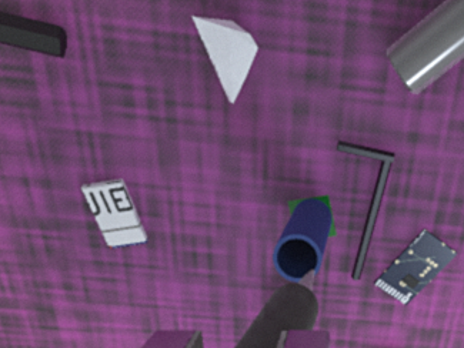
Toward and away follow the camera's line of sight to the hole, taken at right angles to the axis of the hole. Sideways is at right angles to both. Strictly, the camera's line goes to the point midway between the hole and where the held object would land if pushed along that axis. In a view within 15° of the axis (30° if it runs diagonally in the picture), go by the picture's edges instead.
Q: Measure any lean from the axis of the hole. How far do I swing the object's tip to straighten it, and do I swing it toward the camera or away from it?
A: 6.7°, toward the camera
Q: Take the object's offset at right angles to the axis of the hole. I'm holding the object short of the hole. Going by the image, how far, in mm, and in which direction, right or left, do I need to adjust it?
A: 6.5 mm, left
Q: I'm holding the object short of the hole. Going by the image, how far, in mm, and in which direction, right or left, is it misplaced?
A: 6.5 mm, right
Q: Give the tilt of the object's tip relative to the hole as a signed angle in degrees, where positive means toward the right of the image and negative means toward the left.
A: +2.5°
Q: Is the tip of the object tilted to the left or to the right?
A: The tip is tilted to the right.
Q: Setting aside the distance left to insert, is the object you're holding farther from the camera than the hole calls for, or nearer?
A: Nearer
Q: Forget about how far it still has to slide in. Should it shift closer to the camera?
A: No
